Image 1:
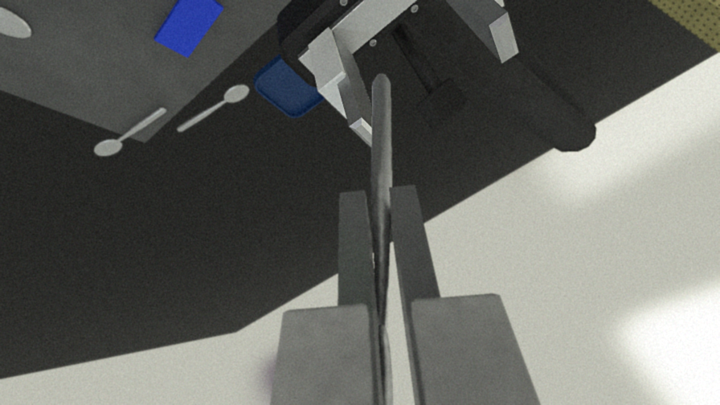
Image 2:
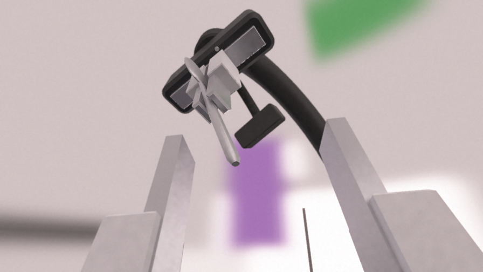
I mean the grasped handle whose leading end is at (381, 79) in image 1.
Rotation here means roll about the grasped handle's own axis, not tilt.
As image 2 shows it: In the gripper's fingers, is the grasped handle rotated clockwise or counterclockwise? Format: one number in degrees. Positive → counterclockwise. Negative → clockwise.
-0.1
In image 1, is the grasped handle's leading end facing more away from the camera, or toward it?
away
